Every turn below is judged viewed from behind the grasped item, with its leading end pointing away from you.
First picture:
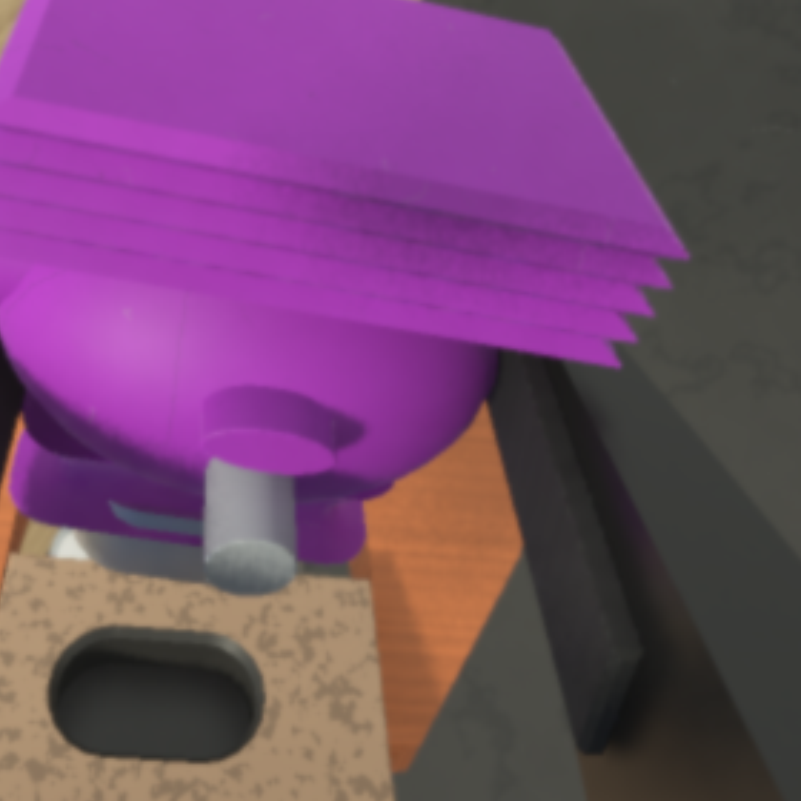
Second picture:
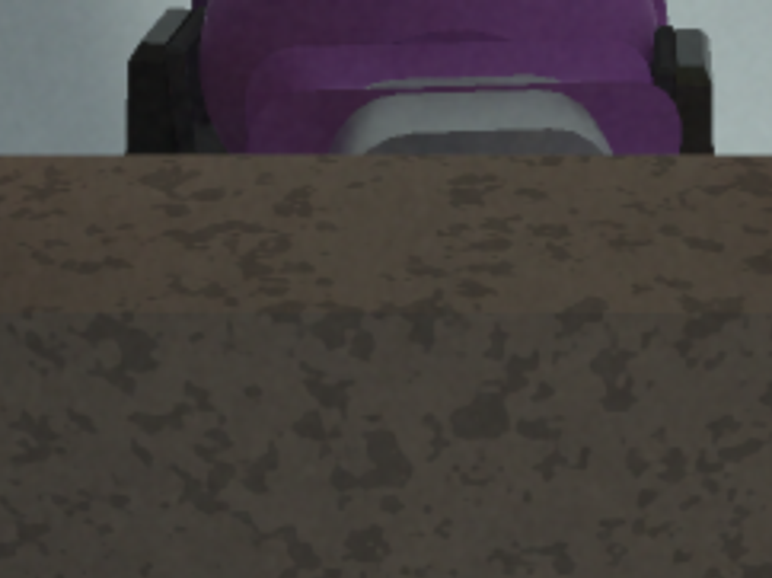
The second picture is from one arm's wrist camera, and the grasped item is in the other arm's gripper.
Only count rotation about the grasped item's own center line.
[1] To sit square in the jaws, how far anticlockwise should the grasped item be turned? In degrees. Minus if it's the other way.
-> -1
